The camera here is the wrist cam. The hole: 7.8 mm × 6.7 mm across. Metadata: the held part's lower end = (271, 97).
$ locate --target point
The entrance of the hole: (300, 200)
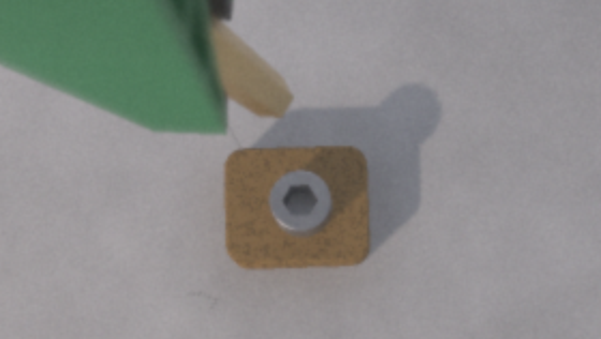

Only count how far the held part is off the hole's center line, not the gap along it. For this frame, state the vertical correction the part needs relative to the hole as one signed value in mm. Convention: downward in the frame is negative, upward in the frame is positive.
-4 mm
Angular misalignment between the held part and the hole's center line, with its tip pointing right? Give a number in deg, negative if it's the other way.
5
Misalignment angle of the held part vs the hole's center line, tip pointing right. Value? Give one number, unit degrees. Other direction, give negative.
5
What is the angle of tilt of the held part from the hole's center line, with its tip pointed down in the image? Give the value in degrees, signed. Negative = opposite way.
-8
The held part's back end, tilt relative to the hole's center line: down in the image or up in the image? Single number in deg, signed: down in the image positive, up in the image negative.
8
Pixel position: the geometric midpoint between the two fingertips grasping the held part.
(194, 57)
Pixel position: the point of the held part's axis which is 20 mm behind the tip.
(247, 79)
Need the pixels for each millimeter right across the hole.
4.6
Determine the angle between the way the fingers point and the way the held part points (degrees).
10
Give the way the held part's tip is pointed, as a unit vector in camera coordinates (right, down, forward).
[0.04, -0.04, 1.00]
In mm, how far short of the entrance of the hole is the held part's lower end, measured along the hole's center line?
Unclear from nearly end-on: about 47 to 73 mm. A side view would settle it.
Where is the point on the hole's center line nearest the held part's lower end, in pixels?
(273, 119)
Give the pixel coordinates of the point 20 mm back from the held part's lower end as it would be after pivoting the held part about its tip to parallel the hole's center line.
(259, 58)
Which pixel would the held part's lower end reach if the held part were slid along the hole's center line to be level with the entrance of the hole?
(298, 184)
